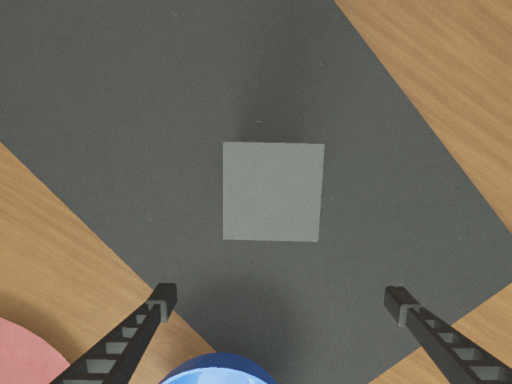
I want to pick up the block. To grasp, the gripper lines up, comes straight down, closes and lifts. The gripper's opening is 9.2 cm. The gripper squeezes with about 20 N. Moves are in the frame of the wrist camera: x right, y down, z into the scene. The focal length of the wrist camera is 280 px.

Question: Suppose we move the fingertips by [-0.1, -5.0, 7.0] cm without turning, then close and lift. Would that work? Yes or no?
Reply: Yes

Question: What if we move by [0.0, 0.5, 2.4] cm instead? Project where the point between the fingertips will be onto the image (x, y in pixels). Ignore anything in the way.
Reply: [276, 287]

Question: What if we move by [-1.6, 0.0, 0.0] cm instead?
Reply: [243, 294]

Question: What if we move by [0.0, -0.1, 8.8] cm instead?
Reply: [270, 250]

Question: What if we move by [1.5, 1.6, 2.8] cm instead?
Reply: [303, 304]
